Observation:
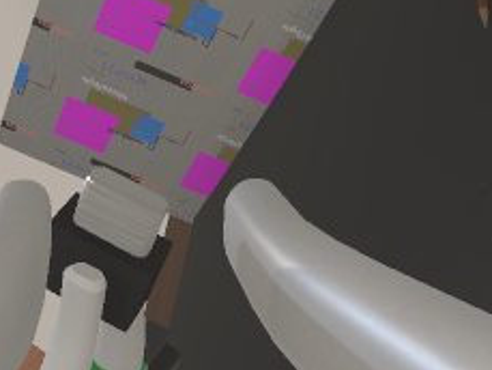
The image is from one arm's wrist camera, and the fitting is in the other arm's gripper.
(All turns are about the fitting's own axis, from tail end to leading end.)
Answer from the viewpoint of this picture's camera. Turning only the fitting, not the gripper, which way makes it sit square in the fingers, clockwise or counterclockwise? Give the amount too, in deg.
Clockwise, 6 degrees

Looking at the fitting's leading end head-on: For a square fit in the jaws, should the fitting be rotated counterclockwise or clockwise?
Clockwise
